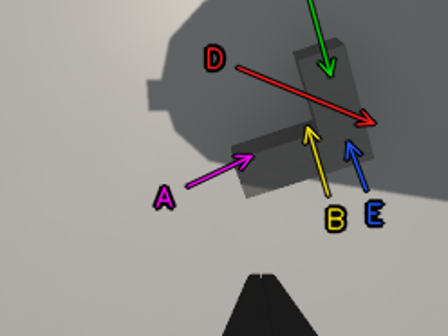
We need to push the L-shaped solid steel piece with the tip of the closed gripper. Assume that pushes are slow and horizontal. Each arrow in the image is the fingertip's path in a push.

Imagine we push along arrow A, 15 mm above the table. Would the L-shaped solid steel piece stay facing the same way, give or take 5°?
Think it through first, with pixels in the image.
The push goes from [187, 186] to [251, 156].
In the image, it goes mostly right.
The center of mass is at [309, 128].
The push's line passes through the center of mass.
Pushing right, through the center of mass, slides it with almost no turn.
Answer: Yes.
